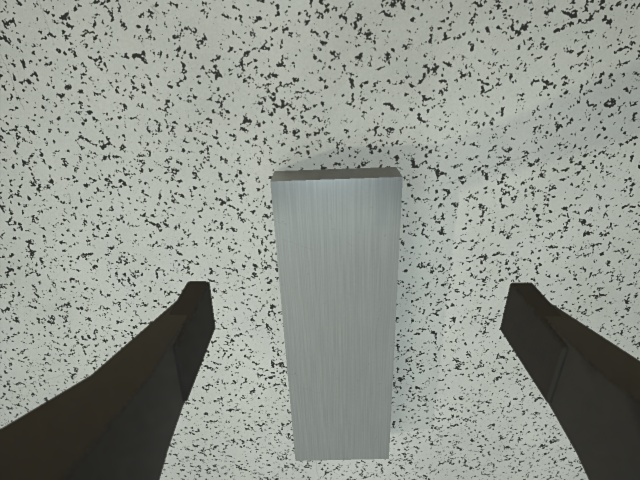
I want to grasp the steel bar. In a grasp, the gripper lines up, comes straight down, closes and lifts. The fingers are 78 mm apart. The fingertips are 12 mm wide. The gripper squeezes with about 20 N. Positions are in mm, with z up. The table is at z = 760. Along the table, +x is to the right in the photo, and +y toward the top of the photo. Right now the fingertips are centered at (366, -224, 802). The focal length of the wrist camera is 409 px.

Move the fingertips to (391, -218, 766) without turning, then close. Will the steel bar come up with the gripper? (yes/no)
no

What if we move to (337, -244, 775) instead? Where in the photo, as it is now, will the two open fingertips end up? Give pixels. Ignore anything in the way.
(156, 309) and (380, 310)

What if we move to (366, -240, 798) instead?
(222, 344) and (489, 345)

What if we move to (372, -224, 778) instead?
(250, 264) and (494, 265)

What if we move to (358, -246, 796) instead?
(200, 356) and (457, 357)

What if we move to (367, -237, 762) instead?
(246, 275) and (457, 276)

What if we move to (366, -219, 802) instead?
(211, 290) and (507, 291)
